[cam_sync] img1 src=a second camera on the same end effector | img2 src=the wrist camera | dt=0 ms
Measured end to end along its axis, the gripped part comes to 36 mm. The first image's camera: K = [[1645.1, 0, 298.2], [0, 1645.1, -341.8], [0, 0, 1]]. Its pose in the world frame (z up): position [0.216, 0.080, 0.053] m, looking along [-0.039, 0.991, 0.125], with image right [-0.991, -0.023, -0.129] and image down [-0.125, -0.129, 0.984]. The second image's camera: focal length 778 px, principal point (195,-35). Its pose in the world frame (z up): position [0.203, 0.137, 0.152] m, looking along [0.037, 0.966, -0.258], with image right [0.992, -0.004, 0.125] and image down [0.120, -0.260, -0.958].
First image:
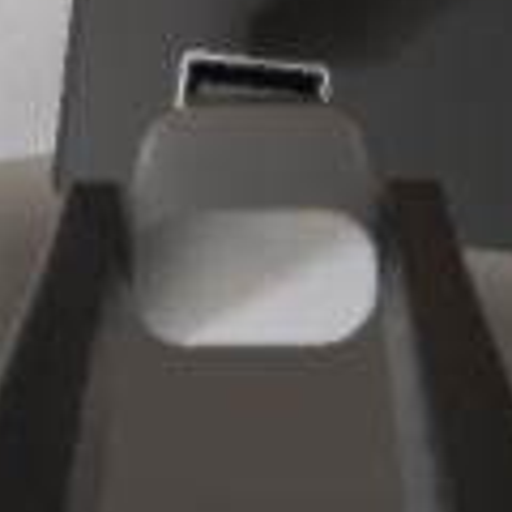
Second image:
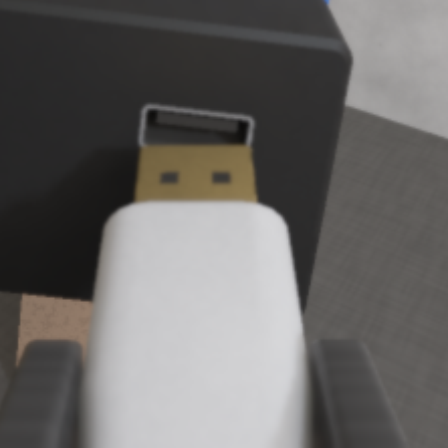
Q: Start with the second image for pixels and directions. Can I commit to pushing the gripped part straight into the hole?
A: No. Tilt the gripped part's rear end 8 deg nearer to the camera, pivoting on its tip. Turn it 7 deg clockwise, as seen from its rear end. Then slide it straight in.
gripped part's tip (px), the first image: (254,121)
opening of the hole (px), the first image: (253,89)
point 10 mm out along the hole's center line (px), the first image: (254,136)
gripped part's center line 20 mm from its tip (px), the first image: (253,196)
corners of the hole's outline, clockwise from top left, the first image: (187,56), (325,71), (317,123), (181,108)
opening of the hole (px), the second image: (196,132)
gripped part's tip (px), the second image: (195,161)
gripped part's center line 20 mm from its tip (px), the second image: (195,304)
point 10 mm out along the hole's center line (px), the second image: (195,176)
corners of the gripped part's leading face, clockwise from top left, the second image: (140,144), (250,144), (249,178), (141,178)
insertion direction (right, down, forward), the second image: [0.01, -0.26, 0.97]
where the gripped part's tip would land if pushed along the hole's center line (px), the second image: (196,132)
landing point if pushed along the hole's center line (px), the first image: (253,89)
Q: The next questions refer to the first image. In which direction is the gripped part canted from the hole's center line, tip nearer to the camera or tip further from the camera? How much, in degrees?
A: 8 deg further
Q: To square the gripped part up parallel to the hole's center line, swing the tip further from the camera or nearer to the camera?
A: nearer
